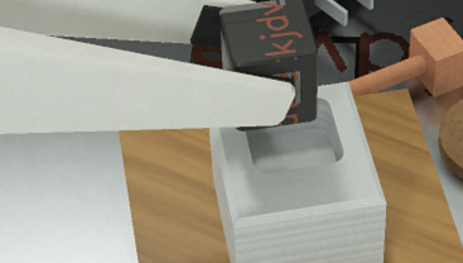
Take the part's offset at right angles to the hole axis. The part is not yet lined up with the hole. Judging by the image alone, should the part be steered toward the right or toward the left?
Toward the right
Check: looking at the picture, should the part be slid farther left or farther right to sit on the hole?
Farther right
